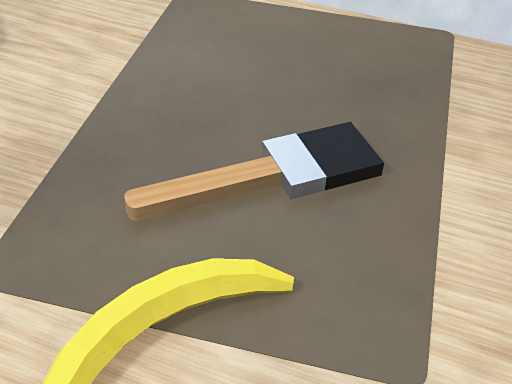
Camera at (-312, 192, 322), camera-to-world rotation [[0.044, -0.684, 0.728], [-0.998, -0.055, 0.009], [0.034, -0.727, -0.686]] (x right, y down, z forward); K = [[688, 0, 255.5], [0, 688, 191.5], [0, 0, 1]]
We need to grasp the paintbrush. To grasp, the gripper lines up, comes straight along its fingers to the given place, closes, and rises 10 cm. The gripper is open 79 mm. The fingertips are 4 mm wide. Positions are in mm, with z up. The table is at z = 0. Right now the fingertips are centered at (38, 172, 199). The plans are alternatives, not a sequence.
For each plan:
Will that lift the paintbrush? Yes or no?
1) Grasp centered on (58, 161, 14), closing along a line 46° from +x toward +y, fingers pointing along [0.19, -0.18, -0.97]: No
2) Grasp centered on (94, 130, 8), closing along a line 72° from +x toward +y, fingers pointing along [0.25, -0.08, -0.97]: No
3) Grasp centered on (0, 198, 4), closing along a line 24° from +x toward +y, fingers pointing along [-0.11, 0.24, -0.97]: No
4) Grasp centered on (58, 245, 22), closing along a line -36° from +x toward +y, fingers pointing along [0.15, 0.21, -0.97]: No
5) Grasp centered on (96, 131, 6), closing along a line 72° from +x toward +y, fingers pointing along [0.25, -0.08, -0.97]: No
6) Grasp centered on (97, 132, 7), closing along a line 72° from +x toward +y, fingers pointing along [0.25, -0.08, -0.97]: No
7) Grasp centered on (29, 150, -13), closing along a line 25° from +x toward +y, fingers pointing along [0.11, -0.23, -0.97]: No
